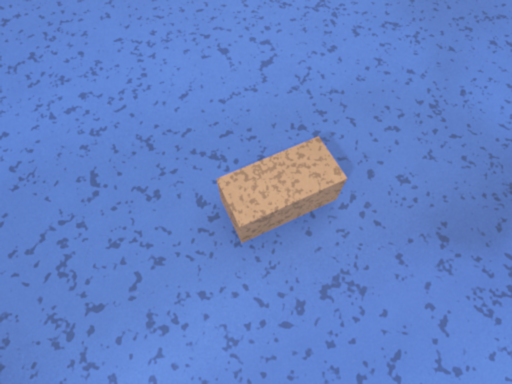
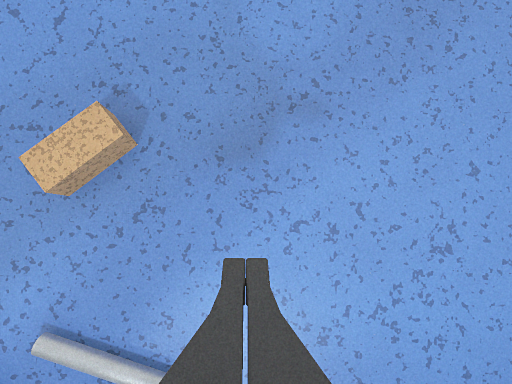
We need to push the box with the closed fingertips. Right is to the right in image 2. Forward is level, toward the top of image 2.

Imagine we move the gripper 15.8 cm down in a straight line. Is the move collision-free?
Yes
